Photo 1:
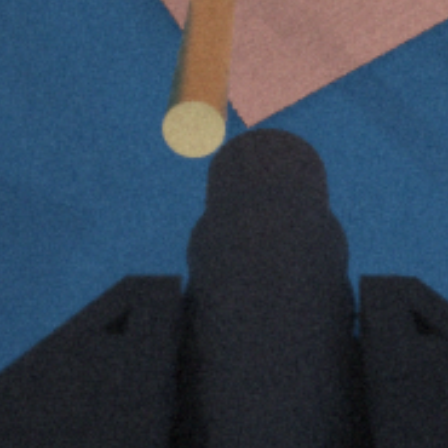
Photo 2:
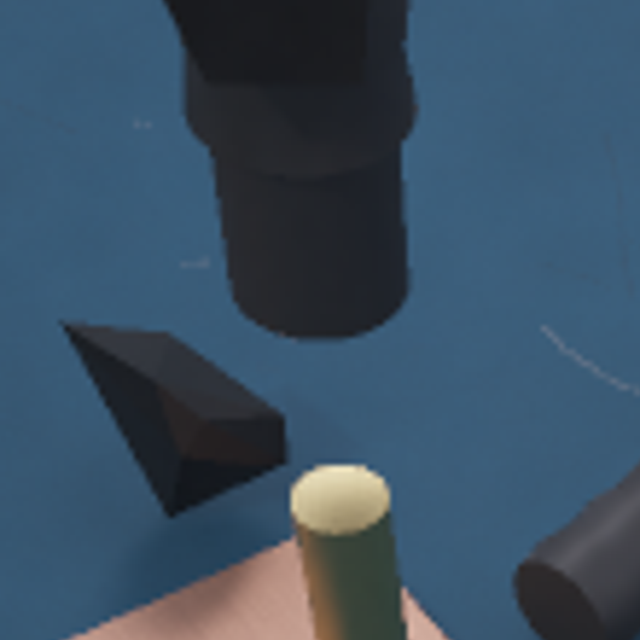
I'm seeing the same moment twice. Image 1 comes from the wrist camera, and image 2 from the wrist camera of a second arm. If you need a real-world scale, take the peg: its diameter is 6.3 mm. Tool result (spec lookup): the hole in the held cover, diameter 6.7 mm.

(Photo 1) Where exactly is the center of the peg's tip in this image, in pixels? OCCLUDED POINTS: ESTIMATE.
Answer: x=193, y=129
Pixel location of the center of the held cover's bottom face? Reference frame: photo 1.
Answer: x=266, y=179
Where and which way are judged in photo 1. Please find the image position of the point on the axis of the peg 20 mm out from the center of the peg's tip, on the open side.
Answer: x=178, y=230
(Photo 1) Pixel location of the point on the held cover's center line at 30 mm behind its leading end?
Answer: x=270, y=404
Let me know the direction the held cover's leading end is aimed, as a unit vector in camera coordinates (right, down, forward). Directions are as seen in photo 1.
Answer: [-0.01, -0.41, 0.91]
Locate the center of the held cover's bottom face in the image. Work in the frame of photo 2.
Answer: x=320, y=286
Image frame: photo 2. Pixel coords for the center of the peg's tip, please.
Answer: x=339, y=499
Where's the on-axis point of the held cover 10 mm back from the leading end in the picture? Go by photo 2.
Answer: x=305, y=144
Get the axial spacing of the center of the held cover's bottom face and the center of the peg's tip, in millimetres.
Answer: 10.7 mm
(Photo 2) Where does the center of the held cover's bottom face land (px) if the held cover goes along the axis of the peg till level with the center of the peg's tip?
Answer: x=341, y=421
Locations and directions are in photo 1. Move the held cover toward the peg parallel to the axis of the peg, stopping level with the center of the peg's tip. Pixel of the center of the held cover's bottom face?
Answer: x=266, y=130
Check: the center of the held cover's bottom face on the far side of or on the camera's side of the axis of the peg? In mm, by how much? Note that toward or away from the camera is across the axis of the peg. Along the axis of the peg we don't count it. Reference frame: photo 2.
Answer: Far side, 7.4 mm
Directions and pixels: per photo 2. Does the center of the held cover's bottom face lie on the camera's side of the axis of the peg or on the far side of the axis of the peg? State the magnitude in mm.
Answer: Far side, 7.4 mm
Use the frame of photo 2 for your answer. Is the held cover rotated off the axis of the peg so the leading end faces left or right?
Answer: Left
